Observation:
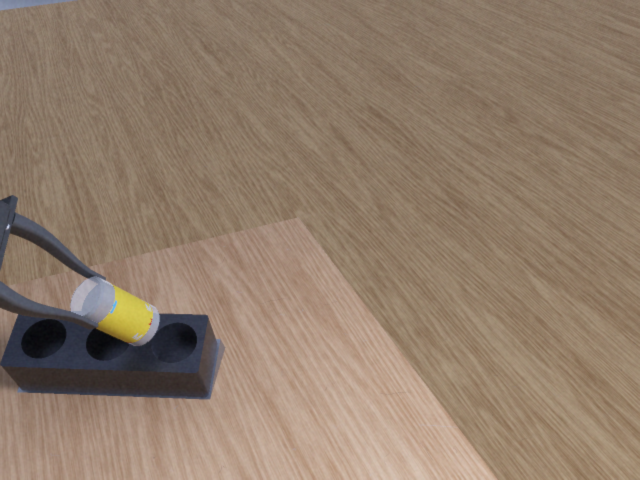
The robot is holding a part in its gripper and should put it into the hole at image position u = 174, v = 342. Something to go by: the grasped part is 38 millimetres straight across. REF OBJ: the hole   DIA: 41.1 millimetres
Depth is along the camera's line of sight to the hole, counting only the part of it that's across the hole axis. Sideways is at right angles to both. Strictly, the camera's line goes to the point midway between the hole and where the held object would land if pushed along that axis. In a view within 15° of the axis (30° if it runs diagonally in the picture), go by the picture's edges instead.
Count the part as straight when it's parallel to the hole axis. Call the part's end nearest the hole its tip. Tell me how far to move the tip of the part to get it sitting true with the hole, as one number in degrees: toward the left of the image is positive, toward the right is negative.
28°

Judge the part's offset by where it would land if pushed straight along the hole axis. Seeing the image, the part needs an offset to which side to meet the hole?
The right

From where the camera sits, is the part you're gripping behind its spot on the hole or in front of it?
Behind

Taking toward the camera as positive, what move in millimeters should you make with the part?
16 mm
